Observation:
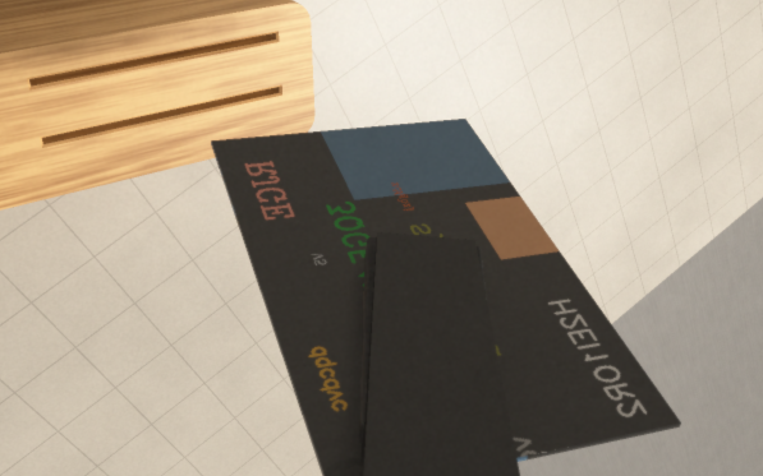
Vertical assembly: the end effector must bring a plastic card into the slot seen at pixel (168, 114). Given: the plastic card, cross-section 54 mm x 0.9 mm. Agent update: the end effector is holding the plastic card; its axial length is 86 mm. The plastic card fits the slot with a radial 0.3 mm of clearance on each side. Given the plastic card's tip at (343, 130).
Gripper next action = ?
Tilt the plastic card's tail end 12° right and 9° up in the image, pivoting on its tip. Turn it 2° counterclockwise, as seen from its tail end. Shift the plastic card 25 mm left and 4 mm down in the image. Then push it straight in.
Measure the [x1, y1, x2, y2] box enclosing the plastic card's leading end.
[217, 118, 459, 143]
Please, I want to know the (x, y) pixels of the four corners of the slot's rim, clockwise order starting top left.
(46, 137), (277, 87), (277, 94), (47, 144)
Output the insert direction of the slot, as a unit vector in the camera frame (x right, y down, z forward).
[-0.52, -0.46, 0.72]
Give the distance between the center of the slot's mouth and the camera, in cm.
21.7 cm
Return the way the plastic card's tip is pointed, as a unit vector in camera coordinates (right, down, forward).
[-0.32, -0.64, 0.70]
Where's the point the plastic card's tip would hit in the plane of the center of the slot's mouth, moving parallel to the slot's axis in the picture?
(270, 76)
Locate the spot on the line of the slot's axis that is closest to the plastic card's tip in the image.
(231, 176)
